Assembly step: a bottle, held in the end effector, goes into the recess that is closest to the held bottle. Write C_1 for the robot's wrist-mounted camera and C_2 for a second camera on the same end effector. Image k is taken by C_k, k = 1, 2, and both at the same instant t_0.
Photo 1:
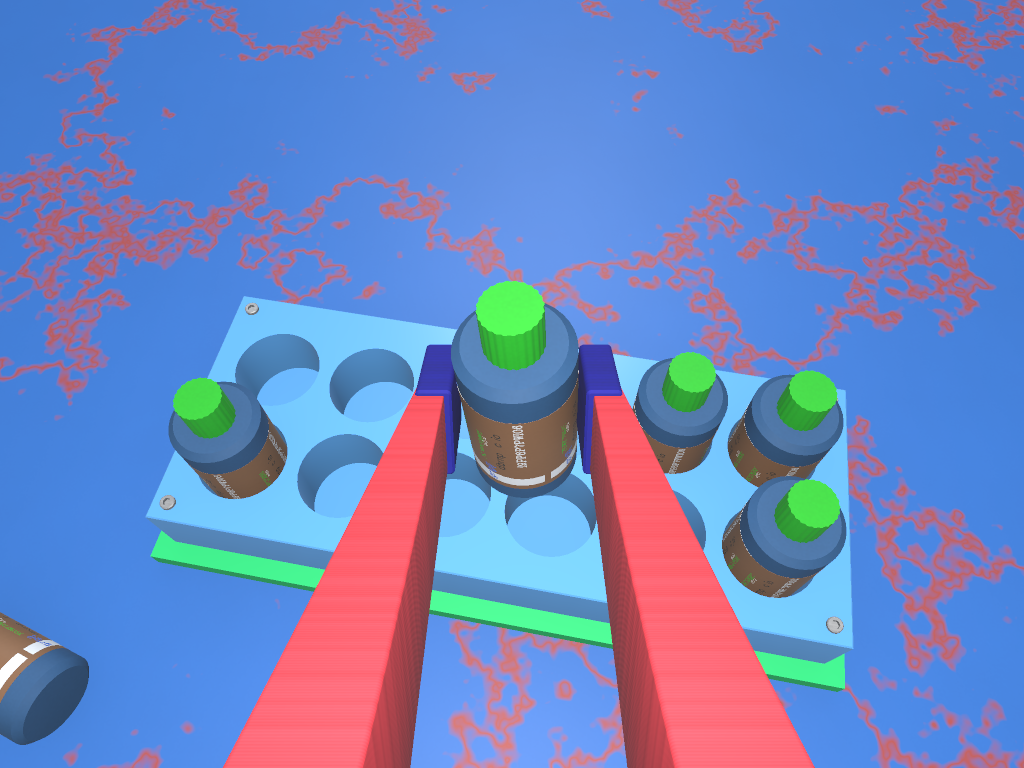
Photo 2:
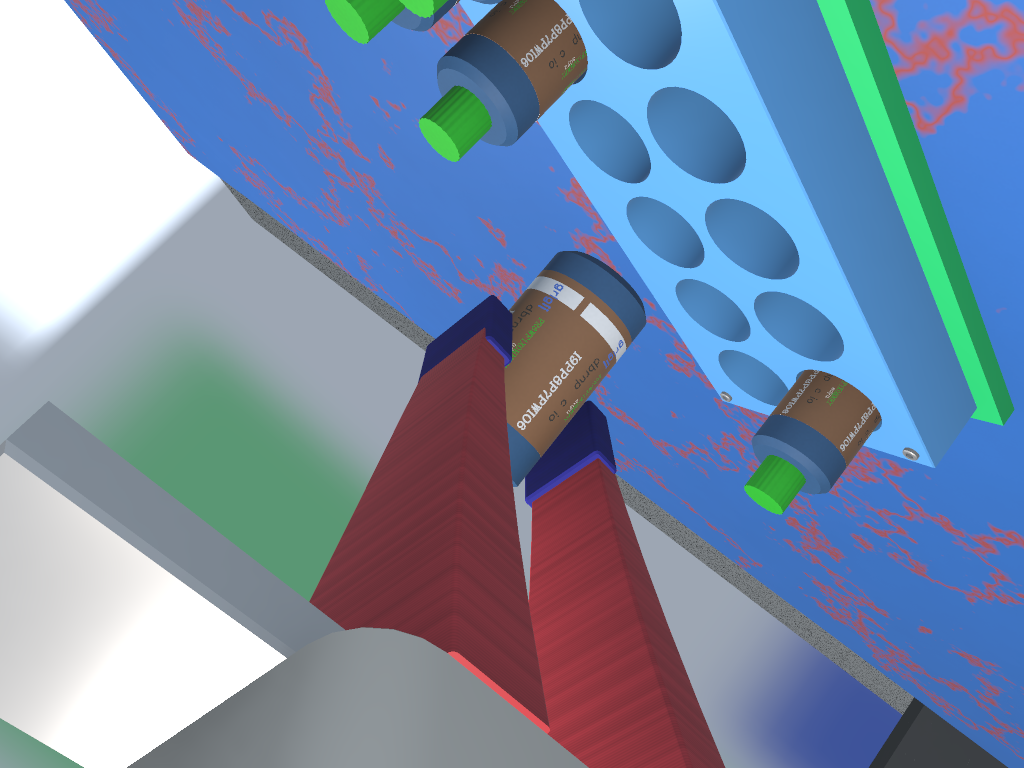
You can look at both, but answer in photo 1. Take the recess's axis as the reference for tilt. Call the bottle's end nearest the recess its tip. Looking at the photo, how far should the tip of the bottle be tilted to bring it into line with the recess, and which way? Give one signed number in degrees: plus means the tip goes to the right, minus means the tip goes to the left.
-3.4°

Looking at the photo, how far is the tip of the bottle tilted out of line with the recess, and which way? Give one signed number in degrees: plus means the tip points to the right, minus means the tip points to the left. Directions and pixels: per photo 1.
3.4°

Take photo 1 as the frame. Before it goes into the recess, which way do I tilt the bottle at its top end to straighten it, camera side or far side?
Camera side

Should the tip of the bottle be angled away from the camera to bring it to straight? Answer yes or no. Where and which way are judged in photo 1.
yes

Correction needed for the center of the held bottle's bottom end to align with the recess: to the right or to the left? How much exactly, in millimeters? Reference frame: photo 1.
8.1 mm right

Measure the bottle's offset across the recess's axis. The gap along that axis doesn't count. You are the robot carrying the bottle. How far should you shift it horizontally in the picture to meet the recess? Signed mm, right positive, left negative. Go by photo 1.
+8.1 mm
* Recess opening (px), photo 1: (550, 511)
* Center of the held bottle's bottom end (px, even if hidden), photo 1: (525, 453)
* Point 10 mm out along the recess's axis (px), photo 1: (552, 499)
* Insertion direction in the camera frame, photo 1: [0.00, 0.50, 0.87]
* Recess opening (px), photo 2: (694, 137)
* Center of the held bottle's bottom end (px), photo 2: (604, 284)
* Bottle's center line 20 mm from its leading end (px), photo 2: (552, 349)
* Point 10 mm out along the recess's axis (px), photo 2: (669, 165)
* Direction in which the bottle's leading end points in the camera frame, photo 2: [0.62, -0.76, 0.17]
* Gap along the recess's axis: 42.3 mm
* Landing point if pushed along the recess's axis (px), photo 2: (711, 163)
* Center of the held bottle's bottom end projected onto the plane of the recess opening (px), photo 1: (524, 509)

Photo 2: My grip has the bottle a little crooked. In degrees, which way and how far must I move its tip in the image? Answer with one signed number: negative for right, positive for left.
-2.3°

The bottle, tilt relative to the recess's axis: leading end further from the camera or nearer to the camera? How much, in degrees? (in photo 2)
3.1 degrees nearer

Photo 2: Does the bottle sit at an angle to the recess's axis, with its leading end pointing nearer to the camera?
Yes
